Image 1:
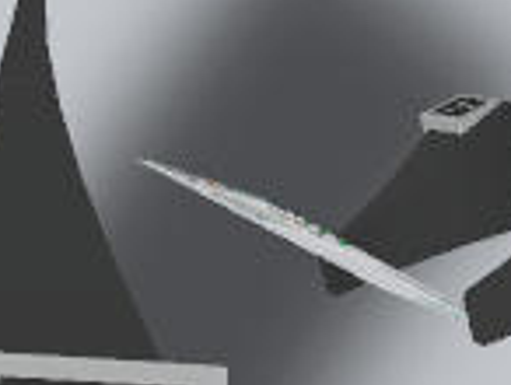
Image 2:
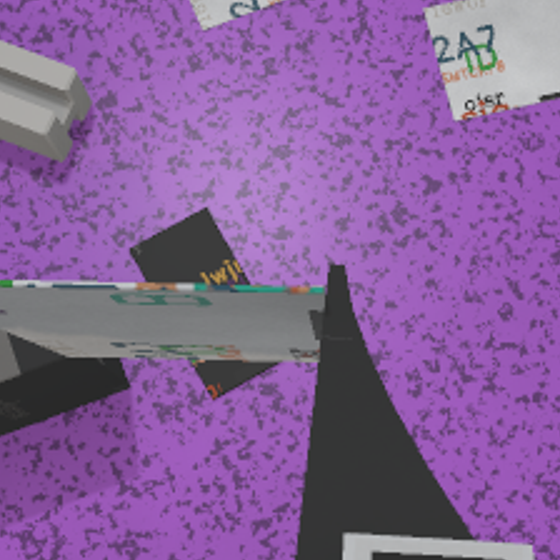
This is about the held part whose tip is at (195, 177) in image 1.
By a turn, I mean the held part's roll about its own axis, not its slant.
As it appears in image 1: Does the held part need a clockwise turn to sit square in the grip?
no

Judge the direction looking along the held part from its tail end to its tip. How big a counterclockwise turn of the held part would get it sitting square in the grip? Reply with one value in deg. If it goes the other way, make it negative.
-2.3

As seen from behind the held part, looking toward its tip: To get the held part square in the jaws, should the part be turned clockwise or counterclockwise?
clockwise
